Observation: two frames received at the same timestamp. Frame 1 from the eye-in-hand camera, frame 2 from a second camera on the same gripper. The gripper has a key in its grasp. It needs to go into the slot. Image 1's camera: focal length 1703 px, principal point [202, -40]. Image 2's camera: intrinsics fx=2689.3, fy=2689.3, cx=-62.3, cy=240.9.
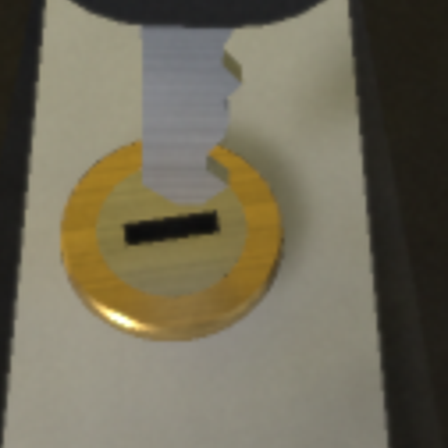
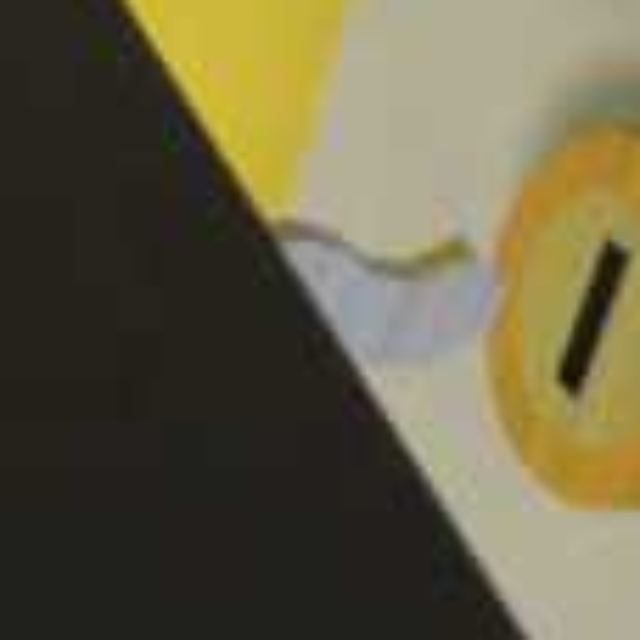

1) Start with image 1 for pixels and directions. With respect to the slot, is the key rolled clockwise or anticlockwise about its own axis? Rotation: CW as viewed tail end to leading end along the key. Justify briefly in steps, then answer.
Across its leading end, its midline runs from [175, 195] to [203, 195]
Matched to the slot, that would run from [175, 196] to [203, 193]
So it's rolled about 9° clockwise
=> Clockwise
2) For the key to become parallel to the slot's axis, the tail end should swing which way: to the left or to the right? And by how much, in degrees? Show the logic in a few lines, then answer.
Leading end at [189, 195]
20 mm back along its center line: [193, 62]
If it were straight, that would be at [187, 71]
The difference has a component of 5.5 px to the right
At about 11.98 px/mm, that's 5.5 / 11.98 = 0.5 mm
Its tail end leans asin(0.5 / 20) = 1° that way, so its leading end points to the left
=> Left, 1°
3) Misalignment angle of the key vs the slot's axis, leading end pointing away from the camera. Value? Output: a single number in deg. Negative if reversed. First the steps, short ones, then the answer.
If it were straight, the key would be seen about 31° from end-on
It's seen about 33° from end-on
Its tail end leans 33 - 31 = 2° further from the camera, so its leading end points nearer to the camera
=> -2
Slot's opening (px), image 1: [171, 228]
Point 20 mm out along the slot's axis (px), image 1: [168, 114]
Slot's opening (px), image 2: [592, 318]
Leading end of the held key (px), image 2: [490, 301]
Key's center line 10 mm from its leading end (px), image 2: [328, 285]
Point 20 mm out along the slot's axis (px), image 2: [280, 305]
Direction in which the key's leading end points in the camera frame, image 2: [0.93, 0.09, 0.36]
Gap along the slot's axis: 8.2 mm
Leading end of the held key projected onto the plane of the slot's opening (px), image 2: [615, 306]
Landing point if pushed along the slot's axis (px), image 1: [189, 239]
